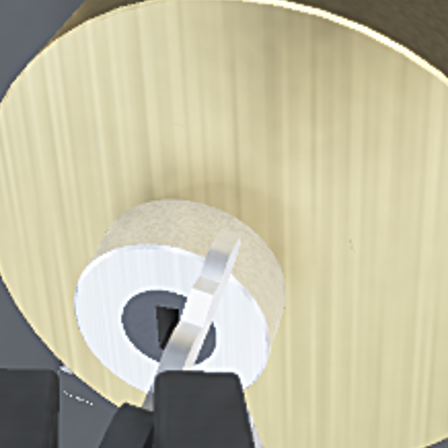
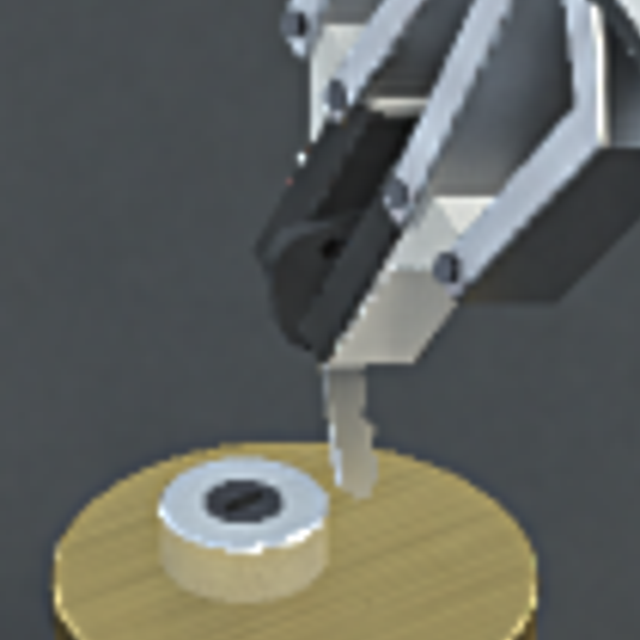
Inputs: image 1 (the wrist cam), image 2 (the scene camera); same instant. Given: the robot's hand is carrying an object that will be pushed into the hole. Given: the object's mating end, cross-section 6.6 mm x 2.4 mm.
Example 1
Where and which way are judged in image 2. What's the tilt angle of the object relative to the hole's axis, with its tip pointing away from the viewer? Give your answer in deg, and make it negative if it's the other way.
1
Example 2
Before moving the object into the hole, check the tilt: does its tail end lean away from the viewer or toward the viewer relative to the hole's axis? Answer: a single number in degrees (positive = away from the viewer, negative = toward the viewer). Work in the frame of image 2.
-1
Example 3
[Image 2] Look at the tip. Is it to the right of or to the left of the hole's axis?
right
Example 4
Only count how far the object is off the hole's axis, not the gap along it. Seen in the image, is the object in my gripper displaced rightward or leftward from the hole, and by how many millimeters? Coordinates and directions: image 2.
Rightward, 18.1 mm
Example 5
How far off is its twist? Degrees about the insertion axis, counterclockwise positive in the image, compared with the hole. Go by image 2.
-12
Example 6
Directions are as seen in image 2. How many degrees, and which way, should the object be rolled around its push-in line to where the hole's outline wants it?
12° counterclockwise.
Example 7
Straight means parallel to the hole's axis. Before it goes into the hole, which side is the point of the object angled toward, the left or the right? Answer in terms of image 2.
It's angled toward the right.
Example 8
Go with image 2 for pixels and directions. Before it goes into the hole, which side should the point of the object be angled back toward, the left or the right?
It should be angled back toward the left.
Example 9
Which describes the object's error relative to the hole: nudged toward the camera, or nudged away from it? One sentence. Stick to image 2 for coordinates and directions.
It's nudged away from the camera.
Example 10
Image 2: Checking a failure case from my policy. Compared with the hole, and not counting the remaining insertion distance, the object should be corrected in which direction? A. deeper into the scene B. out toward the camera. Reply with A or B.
B
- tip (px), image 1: (230,237)
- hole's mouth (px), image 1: (168,329)
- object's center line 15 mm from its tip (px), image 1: (188,334)
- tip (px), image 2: (360,494)
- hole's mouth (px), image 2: (243,501)
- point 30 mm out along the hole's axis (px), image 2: (242,332)
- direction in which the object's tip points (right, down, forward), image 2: [0.10, 0.78, 0.61]
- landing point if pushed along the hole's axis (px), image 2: (360,496)
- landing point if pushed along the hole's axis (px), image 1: (231,236)
